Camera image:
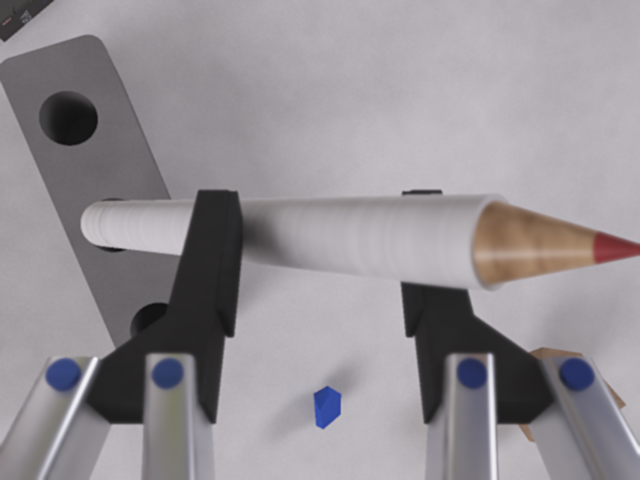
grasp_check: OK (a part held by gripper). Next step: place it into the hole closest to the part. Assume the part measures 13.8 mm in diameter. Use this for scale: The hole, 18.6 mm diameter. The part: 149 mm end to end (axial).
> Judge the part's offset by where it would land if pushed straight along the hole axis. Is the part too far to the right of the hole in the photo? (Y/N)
N
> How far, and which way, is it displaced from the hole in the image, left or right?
1.0 mm left
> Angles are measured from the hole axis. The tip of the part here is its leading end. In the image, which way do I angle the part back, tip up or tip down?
Tip down
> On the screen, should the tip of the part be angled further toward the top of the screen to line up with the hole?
No
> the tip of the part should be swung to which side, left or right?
right
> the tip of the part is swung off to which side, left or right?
left
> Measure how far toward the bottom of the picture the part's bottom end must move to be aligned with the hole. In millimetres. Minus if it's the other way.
-0.3
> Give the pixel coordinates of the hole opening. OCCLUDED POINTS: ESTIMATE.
(114, 225)
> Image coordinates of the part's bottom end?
(102, 223)
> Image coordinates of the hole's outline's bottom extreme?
(113, 252)
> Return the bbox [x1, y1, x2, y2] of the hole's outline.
[84, 197, 142, 252]
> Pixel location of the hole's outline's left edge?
(84, 224)
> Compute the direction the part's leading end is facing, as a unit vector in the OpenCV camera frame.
[-0.70, -0.04, 0.71]
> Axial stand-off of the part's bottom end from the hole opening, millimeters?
Hard to tell from nearly end-on: about 11 to 32 mm. A side view would help.
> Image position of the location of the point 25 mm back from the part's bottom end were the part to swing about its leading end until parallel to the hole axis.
(84, 218)
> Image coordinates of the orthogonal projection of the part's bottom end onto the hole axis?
(105, 222)
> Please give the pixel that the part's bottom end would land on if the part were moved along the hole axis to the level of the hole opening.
(111, 226)
